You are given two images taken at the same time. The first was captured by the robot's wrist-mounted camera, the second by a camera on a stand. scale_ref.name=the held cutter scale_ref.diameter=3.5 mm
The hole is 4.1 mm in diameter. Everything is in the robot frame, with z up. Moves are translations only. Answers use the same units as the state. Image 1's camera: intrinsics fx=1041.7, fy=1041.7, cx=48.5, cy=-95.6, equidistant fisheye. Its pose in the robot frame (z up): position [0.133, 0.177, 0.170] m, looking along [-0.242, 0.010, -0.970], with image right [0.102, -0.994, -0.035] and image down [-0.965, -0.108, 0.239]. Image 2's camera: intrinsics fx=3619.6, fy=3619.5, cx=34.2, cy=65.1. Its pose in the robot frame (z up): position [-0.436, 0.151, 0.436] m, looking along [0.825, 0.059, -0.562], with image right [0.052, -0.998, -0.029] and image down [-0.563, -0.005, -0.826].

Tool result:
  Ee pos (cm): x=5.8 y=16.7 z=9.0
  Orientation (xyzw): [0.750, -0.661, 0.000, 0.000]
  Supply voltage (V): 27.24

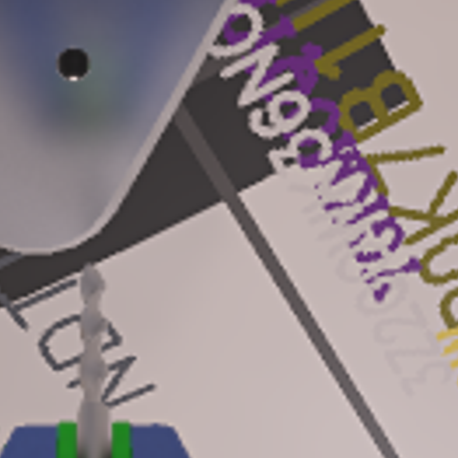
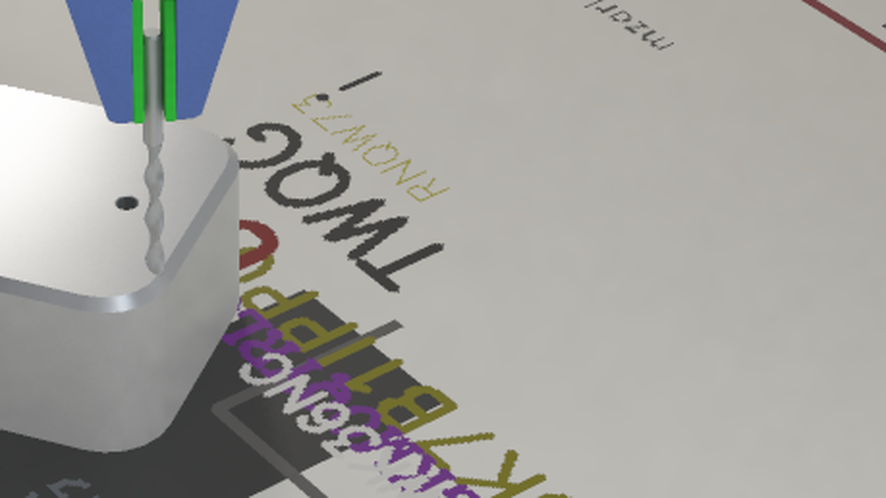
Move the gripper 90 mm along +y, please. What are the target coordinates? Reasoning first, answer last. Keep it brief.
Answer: Now at x=5.8 y=16.7 z=9.0
Move by x=0.0 y=9.0 z=0.0
x: 5.8 + 0.0 = 5.8
y: 16.7 + 9.0 = 25.7
z: 9.0 + 0.0 = 9.0
=> x=5.8 y=25.7 z=9.0

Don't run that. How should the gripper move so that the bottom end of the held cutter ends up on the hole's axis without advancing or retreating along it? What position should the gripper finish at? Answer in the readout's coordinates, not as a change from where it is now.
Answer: x=8.5 y=17.3 z=9.0
